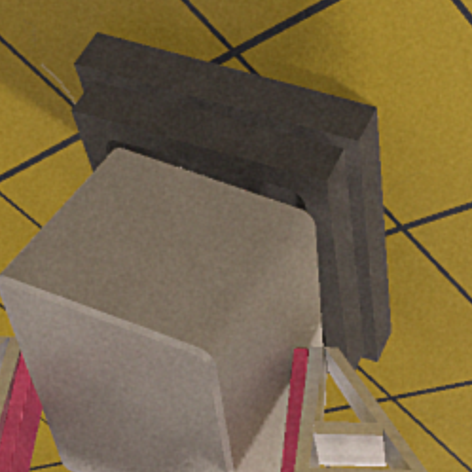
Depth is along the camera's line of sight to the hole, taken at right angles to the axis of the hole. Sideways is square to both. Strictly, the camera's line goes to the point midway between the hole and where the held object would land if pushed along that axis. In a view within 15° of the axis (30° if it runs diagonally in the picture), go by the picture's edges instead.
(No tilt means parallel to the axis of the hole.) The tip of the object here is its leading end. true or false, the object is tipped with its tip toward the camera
false

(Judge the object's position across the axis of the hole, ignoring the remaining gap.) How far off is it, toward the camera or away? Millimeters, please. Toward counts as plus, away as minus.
+11.3 mm

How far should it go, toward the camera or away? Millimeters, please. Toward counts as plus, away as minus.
-11.3 mm

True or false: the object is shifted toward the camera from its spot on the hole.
True

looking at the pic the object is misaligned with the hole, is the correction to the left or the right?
to the left

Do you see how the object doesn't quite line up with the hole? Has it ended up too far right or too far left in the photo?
It's ended up too far right.

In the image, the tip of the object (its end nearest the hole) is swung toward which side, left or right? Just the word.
right

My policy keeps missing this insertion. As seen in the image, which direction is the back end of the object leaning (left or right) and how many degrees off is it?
Left, 6 degrees

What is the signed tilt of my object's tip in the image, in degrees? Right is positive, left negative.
6°
